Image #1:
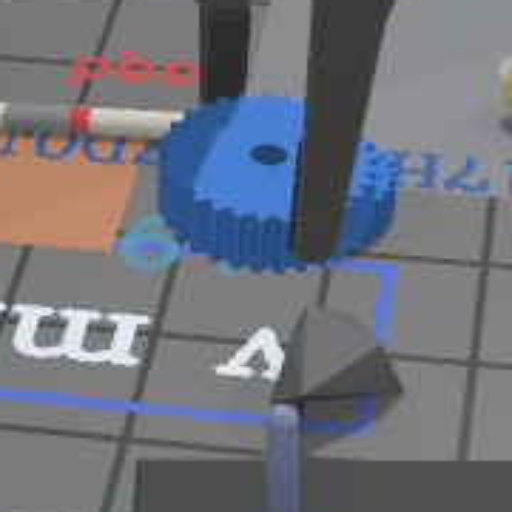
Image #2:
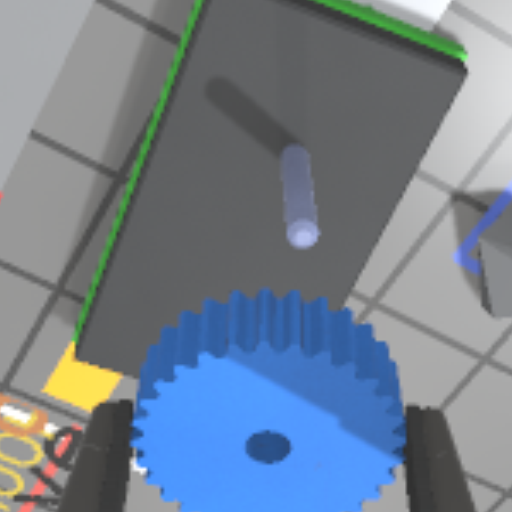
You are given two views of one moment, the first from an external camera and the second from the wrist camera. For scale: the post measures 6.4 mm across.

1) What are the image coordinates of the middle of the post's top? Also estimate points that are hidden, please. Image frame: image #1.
(281, 410)

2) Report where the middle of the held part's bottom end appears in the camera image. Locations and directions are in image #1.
(264, 207)

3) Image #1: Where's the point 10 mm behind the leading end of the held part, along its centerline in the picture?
(268, 162)

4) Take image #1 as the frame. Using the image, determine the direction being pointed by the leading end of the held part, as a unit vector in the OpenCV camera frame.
[-0.03, 0.82, 0.57]

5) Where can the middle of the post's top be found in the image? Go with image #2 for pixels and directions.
(303, 237)

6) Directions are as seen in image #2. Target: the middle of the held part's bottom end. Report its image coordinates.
(268, 391)

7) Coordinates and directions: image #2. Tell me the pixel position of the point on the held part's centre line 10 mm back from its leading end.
(268, 438)

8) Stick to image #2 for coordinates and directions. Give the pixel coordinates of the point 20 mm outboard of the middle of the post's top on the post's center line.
(309, 291)

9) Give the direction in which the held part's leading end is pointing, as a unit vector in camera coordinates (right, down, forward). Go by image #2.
[0.03, -0.64, 0.77]

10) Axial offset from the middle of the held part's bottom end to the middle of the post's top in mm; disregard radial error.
58 mm

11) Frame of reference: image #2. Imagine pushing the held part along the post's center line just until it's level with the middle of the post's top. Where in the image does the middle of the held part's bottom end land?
(260, 208)

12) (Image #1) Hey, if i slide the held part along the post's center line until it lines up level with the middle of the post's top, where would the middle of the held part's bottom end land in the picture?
(267, 445)

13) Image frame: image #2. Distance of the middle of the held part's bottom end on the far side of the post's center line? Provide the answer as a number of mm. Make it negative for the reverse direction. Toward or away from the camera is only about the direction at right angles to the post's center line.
-7

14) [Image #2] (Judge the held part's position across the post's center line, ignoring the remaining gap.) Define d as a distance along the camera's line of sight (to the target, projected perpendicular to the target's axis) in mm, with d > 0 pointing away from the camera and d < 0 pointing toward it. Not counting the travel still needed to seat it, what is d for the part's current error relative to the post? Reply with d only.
-7

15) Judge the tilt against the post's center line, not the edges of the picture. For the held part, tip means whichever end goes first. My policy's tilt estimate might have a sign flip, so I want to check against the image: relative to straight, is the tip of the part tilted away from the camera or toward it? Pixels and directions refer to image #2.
The tip is tilted toward the camera.

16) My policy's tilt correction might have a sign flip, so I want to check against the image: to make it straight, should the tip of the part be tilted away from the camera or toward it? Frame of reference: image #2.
The tip should be tilted away from the camera.

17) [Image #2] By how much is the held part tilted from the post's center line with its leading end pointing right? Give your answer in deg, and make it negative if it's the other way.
2.5

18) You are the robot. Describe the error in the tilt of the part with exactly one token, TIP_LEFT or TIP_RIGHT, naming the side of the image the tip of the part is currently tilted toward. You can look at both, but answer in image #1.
TIP_LEFT

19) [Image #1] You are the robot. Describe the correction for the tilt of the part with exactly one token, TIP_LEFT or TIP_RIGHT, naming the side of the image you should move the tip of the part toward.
TIP_RIGHT
